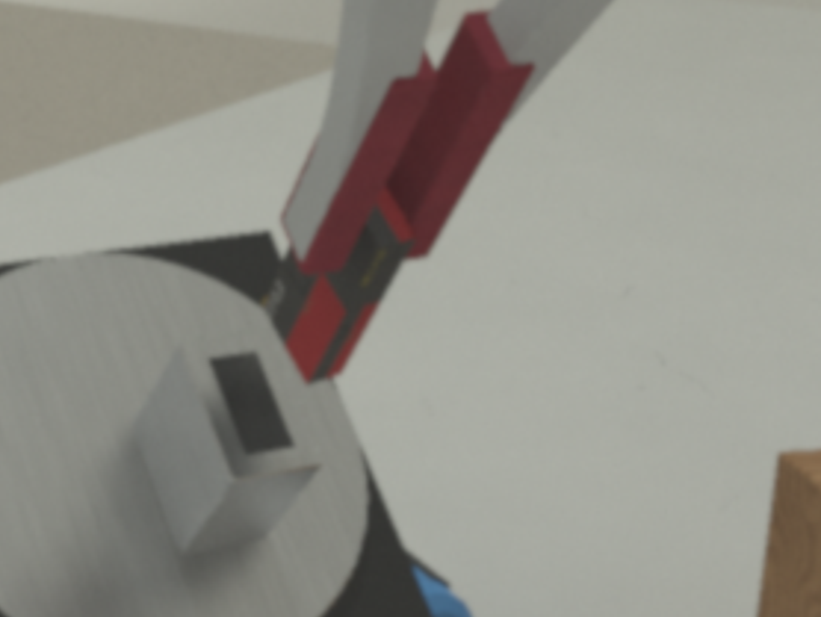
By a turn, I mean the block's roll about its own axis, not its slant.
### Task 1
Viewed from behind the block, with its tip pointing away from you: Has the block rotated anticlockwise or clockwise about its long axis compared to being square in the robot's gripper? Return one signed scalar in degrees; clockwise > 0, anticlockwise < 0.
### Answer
-8.3

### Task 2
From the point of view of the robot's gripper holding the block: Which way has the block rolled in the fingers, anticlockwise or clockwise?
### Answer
anticlockwise

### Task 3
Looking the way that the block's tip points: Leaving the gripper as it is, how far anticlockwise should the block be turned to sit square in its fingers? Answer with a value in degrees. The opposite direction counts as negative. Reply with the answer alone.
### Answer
-8.3
